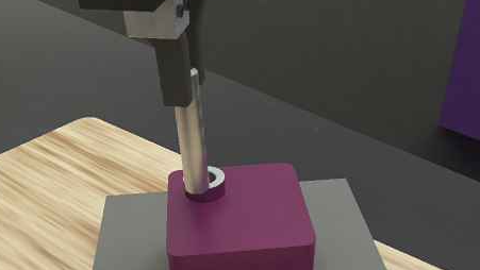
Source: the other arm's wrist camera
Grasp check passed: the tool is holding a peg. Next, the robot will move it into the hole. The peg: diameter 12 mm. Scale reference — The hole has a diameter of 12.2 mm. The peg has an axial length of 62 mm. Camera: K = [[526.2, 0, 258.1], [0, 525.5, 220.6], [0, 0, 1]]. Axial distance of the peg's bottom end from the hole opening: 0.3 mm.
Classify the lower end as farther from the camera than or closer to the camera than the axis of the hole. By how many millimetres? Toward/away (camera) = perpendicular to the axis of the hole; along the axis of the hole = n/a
closer, 11.8 mm

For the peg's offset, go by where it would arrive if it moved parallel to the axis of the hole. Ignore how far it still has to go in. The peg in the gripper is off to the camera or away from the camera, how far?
To the camera, 11.8 mm.
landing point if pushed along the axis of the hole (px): (197, 190)
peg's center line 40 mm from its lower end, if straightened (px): (190, 117)

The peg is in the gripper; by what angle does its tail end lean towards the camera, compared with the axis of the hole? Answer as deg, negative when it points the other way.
-2

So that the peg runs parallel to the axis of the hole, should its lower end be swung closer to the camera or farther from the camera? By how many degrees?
farther, 2°
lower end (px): (197, 190)

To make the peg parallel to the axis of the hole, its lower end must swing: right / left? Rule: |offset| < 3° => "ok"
ok
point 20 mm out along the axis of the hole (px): (201, 143)
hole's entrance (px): (204, 177)
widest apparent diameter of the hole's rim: 24 px
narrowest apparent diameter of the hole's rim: 13 px
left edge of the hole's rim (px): (192, 178)

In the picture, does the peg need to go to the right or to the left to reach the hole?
It needs to go to the right.

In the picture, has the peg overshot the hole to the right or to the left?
It has overshot to the left.
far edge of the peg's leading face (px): (197, 185)
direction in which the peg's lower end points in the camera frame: [0.03, 0.81, 0.59]
